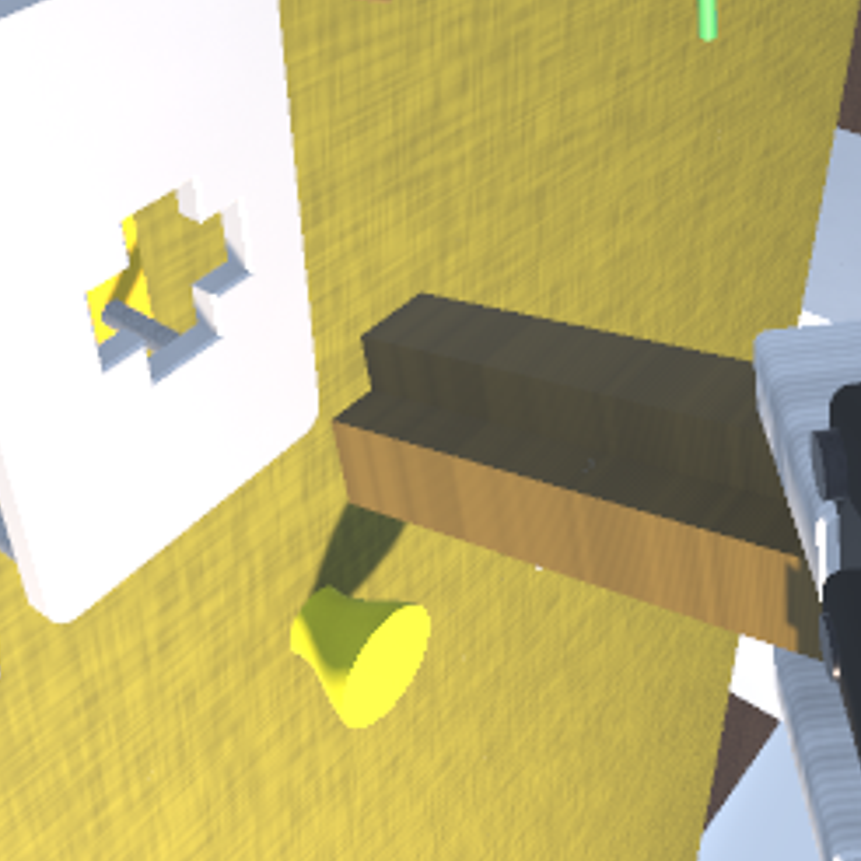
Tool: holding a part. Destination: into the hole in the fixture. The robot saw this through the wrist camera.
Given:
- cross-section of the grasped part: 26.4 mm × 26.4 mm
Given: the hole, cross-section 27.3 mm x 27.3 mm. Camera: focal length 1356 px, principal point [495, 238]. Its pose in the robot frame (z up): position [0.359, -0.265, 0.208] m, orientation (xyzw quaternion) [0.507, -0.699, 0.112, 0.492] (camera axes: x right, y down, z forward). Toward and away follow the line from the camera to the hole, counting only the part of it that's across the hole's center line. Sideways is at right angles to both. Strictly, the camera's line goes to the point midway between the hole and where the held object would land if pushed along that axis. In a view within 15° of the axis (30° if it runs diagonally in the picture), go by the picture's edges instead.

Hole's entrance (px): [175, 282]
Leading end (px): [403, 404]
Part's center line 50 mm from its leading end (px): [774, 505]
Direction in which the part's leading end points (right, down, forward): [-0.81, -0.14, 0.57]
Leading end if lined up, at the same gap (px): [399, 399]
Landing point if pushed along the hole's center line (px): [181, 288]
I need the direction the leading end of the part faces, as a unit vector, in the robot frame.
[-0.21, 0.05, -0.98]
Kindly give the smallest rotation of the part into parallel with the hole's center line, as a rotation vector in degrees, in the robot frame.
[-3, -12, 0]
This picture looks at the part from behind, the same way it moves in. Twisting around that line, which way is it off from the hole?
Clockwise.
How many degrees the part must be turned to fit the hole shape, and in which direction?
4° counterclockwise
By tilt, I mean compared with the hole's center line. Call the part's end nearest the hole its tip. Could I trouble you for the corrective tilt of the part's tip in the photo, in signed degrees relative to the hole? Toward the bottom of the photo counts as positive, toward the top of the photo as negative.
-10°
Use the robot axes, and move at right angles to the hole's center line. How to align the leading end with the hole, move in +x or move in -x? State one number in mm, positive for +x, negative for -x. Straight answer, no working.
1
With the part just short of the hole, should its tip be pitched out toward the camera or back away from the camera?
Out toward the camera
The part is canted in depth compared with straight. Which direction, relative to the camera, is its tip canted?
Away from the camera
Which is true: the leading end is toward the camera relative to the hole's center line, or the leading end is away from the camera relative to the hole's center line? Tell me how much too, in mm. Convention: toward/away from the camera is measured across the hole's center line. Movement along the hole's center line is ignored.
Away, 2 mm
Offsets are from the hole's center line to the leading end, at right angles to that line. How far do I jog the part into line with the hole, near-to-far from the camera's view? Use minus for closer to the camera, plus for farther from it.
-2 mm
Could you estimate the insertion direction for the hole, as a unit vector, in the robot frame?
[0.00, 0.00, -1.00]
